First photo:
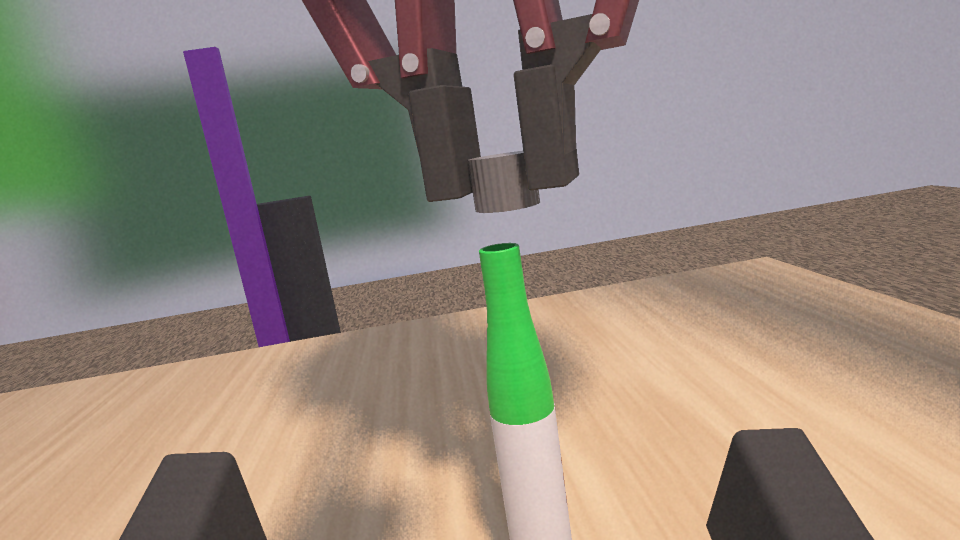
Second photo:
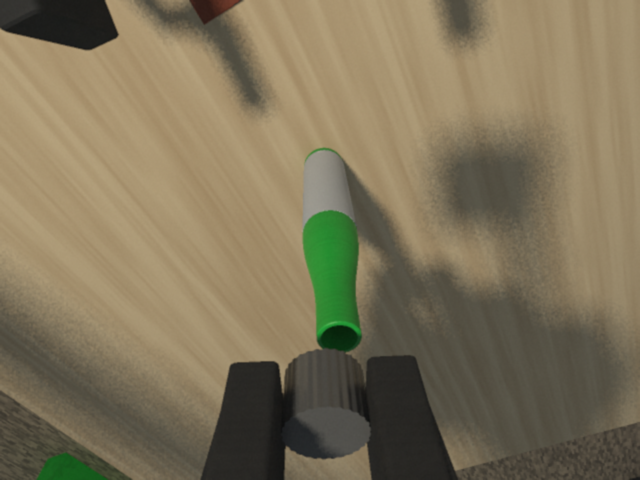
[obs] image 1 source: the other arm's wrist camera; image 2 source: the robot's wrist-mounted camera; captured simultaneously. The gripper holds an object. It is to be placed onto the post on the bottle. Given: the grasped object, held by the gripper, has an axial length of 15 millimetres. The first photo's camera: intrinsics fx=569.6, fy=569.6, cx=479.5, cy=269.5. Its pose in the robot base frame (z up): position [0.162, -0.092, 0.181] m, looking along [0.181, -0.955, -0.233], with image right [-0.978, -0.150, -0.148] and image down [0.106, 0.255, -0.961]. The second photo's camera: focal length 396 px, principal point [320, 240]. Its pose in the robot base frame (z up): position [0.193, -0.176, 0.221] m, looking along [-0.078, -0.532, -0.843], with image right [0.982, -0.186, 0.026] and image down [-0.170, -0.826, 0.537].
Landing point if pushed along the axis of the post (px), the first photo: [513, 246]
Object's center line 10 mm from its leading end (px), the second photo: [325, 414]
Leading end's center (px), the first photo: [507, 206]
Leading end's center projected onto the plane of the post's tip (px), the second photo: [322, 339]
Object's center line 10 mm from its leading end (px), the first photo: [502, 171]
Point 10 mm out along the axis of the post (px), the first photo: [493, 213]
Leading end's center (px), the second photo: [323, 375]
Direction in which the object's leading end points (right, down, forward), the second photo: [-0.03, -0.54, 0.84]
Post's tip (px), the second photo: [339, 338]
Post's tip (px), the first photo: [498, 247]
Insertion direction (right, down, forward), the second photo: [-0.03, -0.54, 0.84]
